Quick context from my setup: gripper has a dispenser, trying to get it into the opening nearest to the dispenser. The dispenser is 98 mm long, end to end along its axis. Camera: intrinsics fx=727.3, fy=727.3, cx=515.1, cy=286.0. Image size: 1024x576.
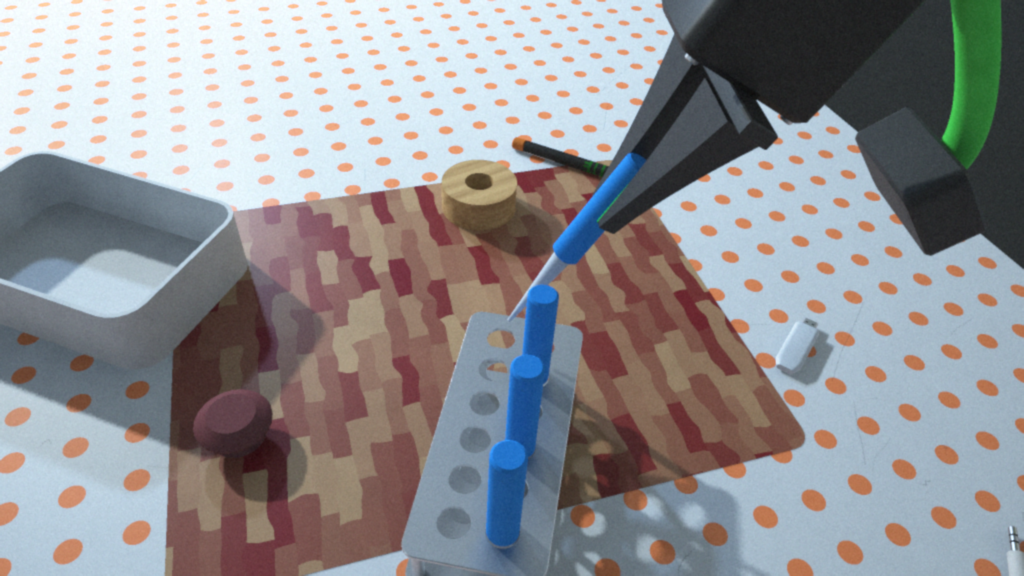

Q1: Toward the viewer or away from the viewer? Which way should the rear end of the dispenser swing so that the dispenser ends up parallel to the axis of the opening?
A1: Toward
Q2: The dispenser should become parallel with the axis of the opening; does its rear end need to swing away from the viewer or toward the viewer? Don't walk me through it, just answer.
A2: Toward
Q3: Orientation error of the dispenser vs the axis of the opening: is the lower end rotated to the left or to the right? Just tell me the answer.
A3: Left
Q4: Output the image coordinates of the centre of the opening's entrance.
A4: [501, 338]
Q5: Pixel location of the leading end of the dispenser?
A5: [509, 320]
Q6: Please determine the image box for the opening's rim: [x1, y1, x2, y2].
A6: [487, 328, 515, 349]
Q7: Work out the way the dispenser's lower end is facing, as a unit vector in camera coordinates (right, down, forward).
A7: [-0.53, 0.64, 0.55]
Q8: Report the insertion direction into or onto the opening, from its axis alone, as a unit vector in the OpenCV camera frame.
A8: [-0.05, 0.71, 0.70]
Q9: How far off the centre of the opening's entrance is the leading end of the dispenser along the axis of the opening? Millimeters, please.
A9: 13.4 mm
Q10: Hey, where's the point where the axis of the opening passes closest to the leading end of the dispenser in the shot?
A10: [502, 319]
